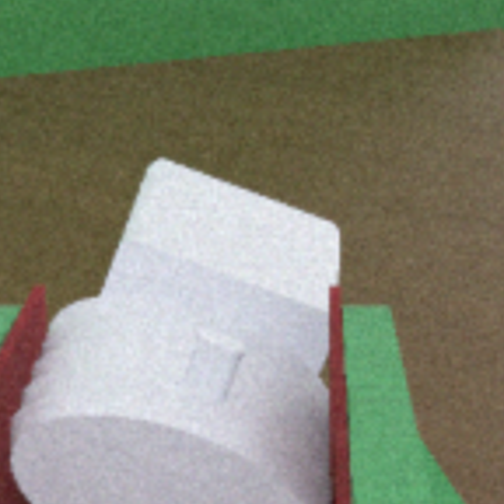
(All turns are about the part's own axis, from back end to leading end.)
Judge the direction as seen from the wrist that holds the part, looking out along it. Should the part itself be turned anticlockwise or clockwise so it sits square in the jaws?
Anticlockwise
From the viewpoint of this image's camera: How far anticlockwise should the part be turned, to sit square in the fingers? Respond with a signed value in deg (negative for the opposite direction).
21
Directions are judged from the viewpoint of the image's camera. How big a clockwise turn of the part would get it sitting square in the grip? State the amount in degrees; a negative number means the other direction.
-21
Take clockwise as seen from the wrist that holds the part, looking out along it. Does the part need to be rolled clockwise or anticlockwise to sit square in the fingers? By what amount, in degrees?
Anticlockwise, 21°
